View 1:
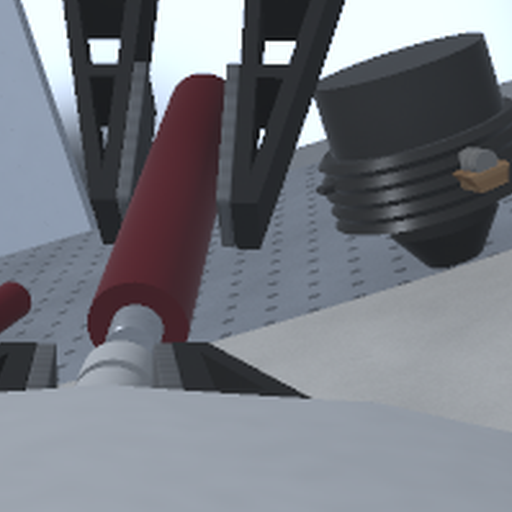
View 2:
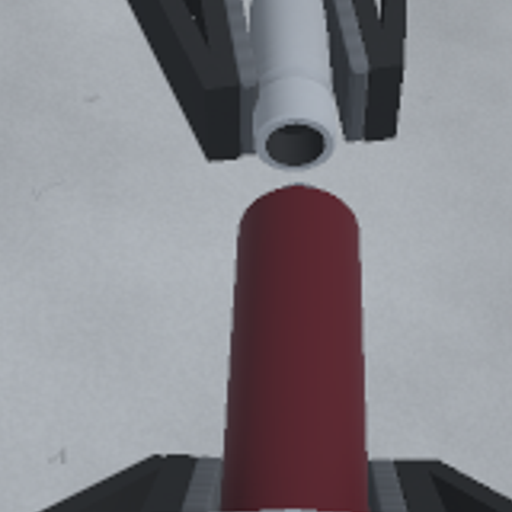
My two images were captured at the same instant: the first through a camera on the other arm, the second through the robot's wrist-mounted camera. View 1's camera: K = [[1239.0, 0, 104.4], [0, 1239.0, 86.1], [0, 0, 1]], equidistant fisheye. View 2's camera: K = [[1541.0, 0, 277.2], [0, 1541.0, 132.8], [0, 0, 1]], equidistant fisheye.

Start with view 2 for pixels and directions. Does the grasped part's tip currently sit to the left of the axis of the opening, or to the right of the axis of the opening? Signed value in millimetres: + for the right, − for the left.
0.0
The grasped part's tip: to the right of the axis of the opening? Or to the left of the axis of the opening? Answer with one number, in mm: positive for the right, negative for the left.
0.0
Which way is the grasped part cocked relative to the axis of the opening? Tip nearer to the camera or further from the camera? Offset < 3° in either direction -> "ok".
further
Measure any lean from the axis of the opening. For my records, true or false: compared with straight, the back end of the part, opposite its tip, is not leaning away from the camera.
True
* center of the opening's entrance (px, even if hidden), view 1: (122, 377)
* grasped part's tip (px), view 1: (130, 348)
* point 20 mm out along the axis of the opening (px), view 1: (141, 315)
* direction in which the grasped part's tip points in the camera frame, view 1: [-0.18, 0.33, -0.93]
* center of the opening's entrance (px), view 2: (295, 145)
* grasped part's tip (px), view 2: (299, 205)
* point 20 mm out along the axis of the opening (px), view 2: (304, 292)
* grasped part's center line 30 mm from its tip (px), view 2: (295, 413)
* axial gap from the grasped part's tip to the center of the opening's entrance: 8.6 mm
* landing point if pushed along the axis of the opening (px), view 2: (295, 145)
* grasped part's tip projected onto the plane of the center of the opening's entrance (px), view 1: (122, 377)
